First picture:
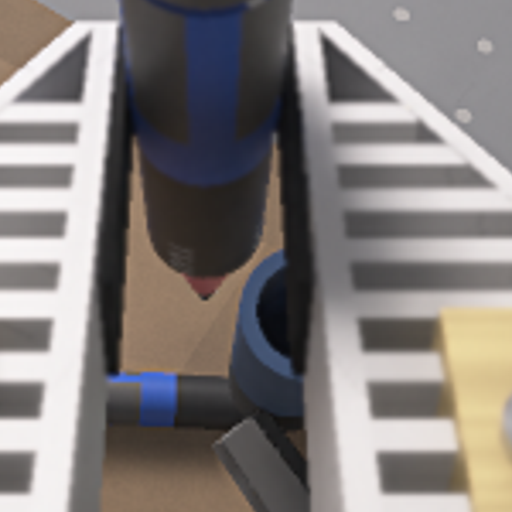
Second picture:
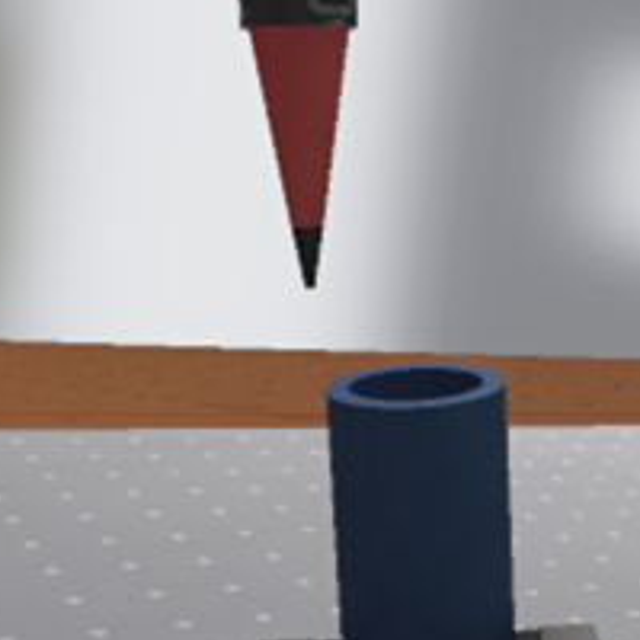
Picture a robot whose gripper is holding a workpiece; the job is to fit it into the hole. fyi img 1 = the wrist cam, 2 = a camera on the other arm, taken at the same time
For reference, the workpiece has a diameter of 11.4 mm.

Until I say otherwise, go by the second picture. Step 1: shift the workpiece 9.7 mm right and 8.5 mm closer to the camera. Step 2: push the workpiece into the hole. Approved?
No. Tilt the workpiece's tail end 2 degrees closer to the camera, pivoting on its leading end. Then make that move, and push it straight in.
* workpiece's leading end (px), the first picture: [205, 296]
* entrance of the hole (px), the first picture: [308, 311]
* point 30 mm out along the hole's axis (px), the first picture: [335, 243]
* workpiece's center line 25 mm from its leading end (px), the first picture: [205, 224]
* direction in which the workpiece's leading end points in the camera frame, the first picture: [0.00, 0.43, 0.90]
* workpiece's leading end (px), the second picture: [309, 289]
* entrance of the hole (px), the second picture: [416, 383]
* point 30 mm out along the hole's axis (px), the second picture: [400, 62]
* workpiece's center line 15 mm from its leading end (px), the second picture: [303, 136]
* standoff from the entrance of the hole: 8.2 mm
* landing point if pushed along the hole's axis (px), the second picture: [315, 369]
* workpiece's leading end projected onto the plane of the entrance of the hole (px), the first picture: [204, 312]
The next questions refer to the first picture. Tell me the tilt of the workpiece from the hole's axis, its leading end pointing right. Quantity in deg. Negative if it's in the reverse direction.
1
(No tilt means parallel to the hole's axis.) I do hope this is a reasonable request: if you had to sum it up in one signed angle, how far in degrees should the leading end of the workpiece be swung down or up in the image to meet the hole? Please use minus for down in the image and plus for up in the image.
+3°
